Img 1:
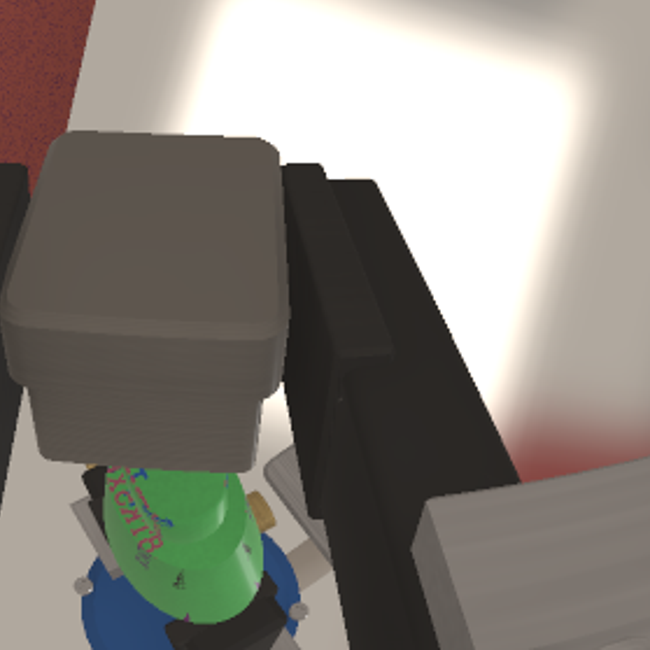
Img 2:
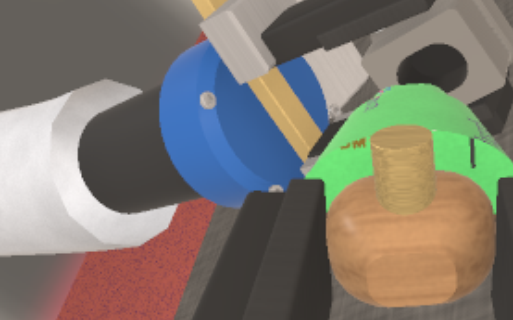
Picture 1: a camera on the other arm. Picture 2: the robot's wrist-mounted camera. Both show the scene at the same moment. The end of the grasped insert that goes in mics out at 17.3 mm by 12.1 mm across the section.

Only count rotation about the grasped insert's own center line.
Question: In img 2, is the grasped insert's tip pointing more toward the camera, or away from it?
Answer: Away
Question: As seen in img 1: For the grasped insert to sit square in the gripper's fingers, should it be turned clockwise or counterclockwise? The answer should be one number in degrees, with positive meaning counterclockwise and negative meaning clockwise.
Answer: 4.2
